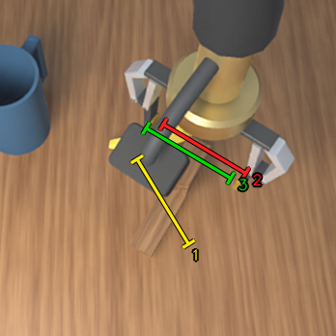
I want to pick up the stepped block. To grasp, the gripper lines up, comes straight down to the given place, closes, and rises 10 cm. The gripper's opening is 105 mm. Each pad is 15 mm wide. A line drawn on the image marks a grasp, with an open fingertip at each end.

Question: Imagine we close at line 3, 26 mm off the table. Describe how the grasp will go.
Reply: It's held firmly, and lifts cleanly.
